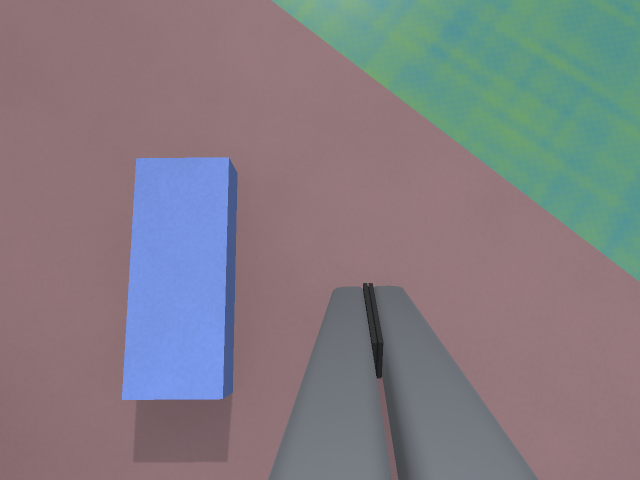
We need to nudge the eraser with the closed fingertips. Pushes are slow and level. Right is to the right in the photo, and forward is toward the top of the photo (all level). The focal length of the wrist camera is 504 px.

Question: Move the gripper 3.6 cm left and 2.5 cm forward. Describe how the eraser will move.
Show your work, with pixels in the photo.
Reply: The push goes from (367, 299) to (212, 193).
In the photo, it goes mostly left.
The center of mass is at (184, 276).
The push's line passes above the center of mass.
Pushing left, above the center of mass, turns it counterclockwise.
Answer: It slides, and turns counterclockwise by about 25° (seen from above).
